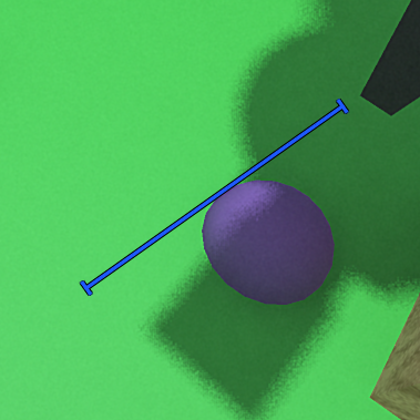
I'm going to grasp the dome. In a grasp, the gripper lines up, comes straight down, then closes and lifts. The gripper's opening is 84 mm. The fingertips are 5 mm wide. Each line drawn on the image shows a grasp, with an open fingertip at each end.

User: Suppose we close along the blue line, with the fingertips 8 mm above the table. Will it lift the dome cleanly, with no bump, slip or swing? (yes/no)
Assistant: no
